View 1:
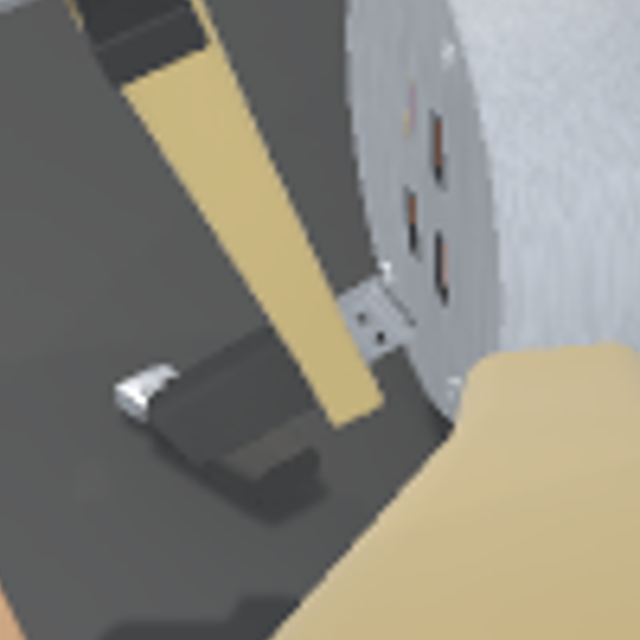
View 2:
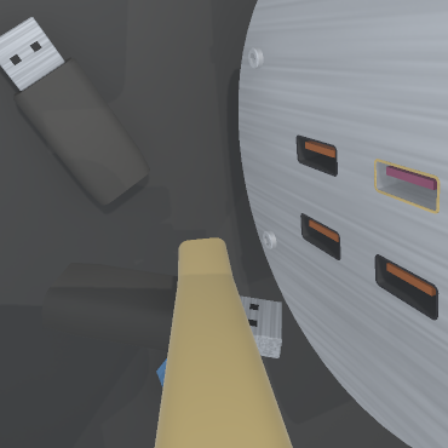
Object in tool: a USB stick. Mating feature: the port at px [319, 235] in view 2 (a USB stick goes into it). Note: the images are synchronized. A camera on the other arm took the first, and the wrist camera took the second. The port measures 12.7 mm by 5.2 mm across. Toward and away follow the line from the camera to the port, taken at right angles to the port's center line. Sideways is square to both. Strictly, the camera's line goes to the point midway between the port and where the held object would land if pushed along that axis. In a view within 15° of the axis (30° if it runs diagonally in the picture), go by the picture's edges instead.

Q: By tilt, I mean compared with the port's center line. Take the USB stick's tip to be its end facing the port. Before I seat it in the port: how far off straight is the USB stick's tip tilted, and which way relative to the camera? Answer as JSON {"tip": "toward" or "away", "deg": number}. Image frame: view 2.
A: {"tip": "toward", "deg": 20}
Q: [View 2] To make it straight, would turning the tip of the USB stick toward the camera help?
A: No
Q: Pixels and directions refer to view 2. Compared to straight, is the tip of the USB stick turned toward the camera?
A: Yes
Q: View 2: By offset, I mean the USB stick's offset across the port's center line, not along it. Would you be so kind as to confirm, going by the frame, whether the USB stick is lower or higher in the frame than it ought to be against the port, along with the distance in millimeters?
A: Lower, 14.6 mm
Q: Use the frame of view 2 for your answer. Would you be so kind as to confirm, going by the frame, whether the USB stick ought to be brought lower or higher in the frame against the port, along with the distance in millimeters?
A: Higher, 14.6 mm
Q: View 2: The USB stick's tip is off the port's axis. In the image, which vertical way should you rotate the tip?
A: Up
